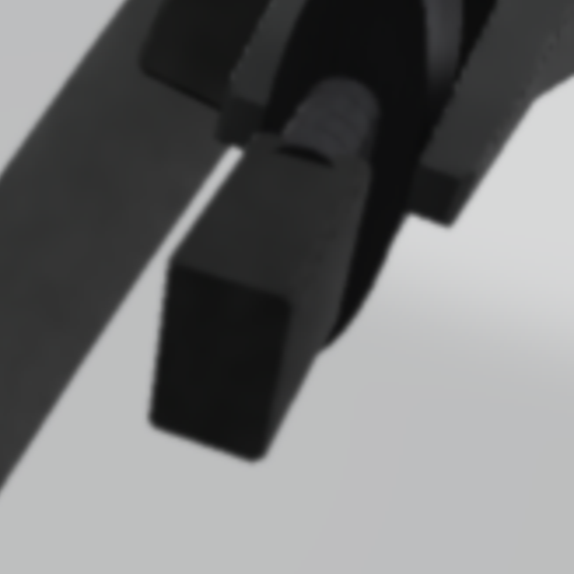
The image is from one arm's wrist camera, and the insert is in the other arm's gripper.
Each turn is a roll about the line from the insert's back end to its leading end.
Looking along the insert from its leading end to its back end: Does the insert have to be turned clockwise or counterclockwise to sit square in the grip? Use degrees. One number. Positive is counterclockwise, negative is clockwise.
-6
